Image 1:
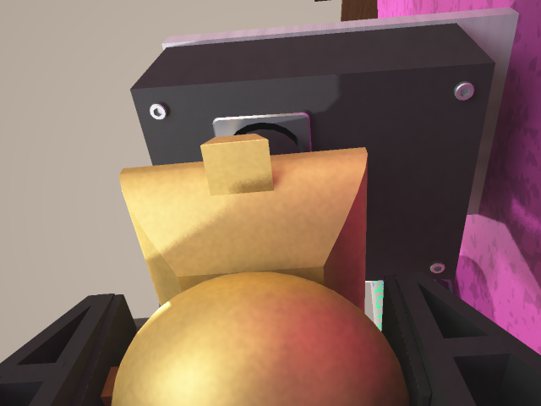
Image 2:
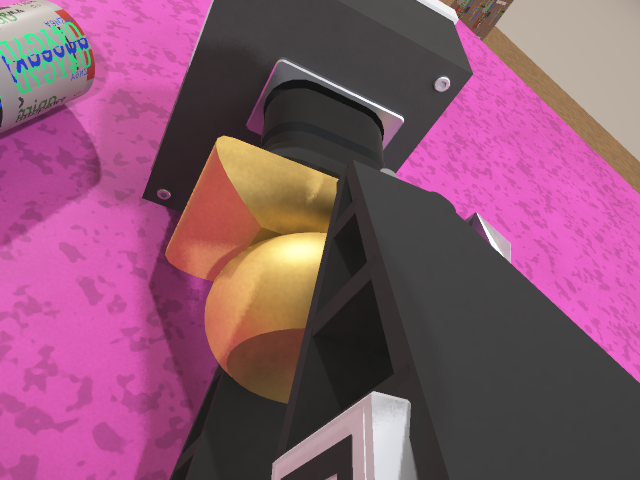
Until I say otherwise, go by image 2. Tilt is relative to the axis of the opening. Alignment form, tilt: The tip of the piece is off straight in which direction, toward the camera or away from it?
The tip is off straight by 4.8° toward the camera.

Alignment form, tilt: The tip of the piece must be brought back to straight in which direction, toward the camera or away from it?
The tip must be brought back 4.8° away from the camera.
